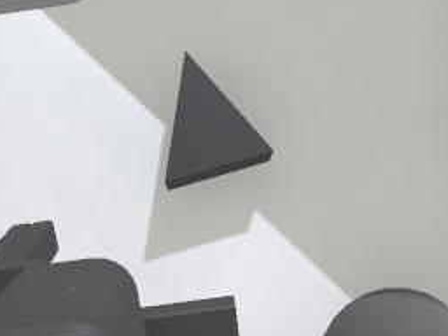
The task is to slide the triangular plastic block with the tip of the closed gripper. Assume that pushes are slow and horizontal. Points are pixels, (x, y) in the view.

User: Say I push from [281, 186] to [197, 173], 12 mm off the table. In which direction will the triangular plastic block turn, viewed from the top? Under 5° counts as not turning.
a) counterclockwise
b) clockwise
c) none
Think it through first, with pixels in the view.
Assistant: In the view, it goes mostly left.
The center of mass is at [208, 134].
The push's line passes below the center of mass.
Pushing left, below the center of mass, turns it clockwise.
Answer: b
